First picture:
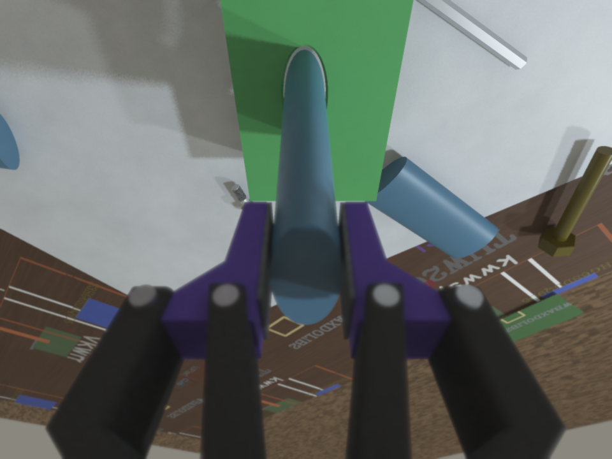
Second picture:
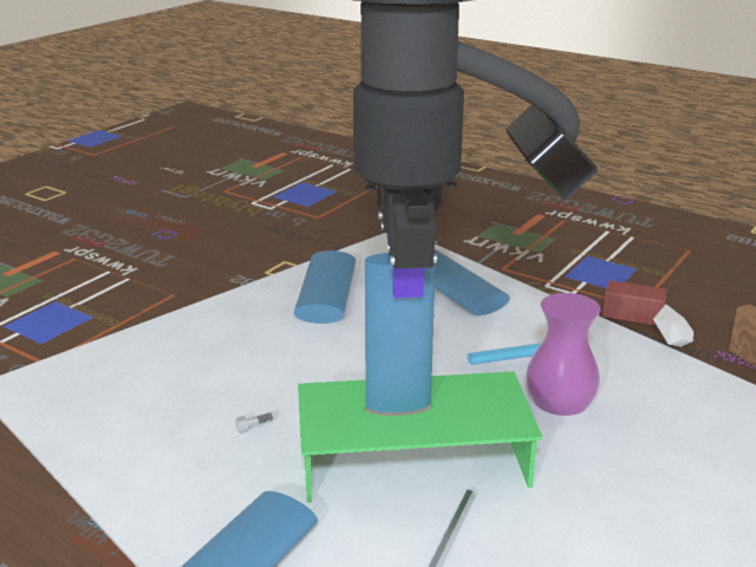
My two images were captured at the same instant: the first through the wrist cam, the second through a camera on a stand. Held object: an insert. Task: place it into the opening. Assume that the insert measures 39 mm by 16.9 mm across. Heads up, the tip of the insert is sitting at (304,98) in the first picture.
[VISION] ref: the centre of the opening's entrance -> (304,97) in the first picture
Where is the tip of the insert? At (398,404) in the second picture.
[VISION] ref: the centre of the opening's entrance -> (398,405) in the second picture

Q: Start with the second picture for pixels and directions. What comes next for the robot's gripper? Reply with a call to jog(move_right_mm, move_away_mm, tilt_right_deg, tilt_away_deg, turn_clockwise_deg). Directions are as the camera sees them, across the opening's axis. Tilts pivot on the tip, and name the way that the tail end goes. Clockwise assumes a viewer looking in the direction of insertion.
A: jog(0.0, 0.0, 0, 0, 0)
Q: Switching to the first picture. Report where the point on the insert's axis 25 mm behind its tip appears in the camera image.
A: (304,128)
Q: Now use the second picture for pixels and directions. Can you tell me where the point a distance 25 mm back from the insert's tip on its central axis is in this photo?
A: (398,368)
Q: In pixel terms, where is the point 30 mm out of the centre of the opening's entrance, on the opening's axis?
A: (398,362)
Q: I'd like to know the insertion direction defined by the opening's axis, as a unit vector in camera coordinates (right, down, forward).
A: [0.00, 0.89, 0.45]
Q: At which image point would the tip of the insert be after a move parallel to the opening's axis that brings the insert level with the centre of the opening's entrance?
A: (398,405)
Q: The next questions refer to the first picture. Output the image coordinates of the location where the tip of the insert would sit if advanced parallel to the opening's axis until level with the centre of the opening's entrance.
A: (304,97)
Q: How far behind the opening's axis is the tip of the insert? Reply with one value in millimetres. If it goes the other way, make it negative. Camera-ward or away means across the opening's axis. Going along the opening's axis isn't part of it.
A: 0.0
